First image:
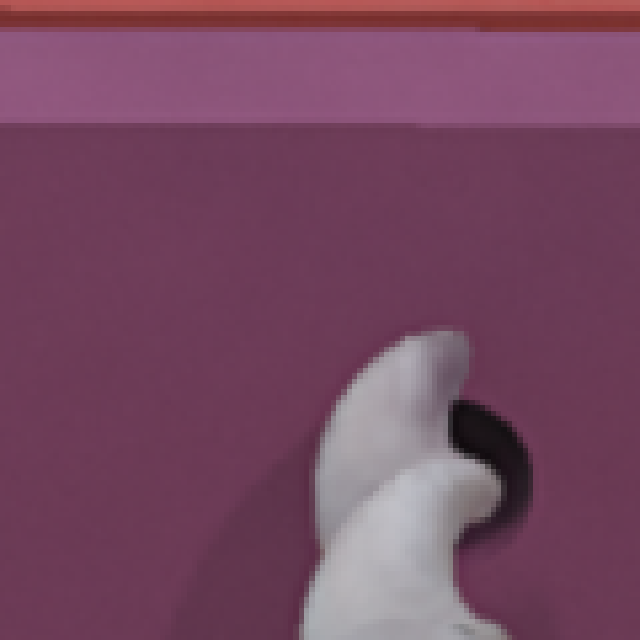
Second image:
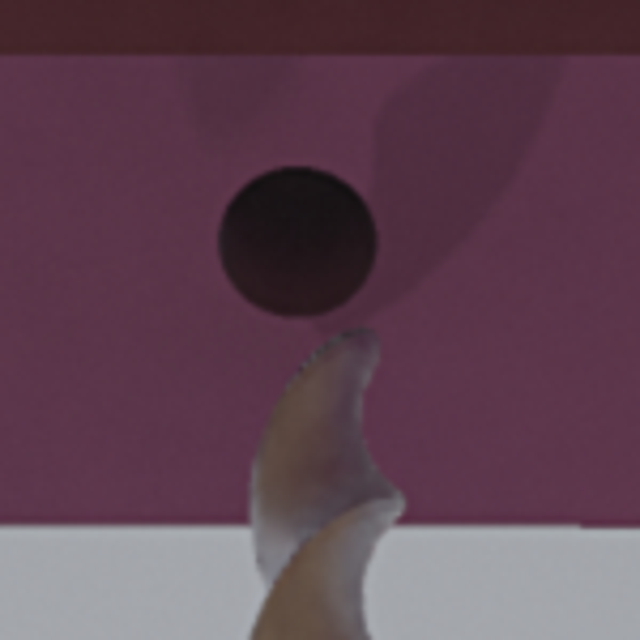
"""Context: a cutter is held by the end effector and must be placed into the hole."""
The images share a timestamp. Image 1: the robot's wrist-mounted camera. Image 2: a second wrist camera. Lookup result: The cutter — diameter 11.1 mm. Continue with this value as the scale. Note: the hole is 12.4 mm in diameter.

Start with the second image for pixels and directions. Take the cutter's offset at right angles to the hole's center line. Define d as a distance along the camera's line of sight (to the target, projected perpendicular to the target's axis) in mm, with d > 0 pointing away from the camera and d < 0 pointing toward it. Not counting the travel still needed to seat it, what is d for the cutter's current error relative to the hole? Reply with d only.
8
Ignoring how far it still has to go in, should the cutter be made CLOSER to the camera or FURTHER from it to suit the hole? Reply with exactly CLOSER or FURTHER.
CLOSER
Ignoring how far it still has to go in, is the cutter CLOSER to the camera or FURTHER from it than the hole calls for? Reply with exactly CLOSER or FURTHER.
FURTHER
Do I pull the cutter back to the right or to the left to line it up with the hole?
left
